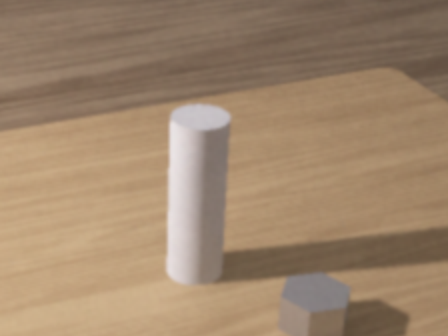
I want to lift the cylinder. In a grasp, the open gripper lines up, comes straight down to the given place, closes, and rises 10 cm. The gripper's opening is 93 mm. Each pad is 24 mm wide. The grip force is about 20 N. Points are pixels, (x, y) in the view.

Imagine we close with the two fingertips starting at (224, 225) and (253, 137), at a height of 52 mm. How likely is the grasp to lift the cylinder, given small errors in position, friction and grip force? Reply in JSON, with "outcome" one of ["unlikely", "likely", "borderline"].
{"outcome": "borderline"}
